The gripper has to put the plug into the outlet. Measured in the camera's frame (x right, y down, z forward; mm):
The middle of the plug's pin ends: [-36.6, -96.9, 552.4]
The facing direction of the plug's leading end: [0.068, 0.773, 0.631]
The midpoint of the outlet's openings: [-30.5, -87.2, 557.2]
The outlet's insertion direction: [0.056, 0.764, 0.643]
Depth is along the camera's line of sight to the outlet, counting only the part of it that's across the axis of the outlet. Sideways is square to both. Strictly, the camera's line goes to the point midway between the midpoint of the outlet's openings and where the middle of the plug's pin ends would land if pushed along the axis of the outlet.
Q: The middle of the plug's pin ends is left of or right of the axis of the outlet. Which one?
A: Left

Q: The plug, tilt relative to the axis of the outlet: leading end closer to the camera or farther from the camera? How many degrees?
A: Closer, 1.0 degrees

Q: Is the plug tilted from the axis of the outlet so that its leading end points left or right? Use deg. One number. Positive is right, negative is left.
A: 0.6

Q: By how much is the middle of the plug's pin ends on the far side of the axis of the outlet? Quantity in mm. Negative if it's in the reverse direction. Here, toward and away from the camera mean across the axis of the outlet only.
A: 3
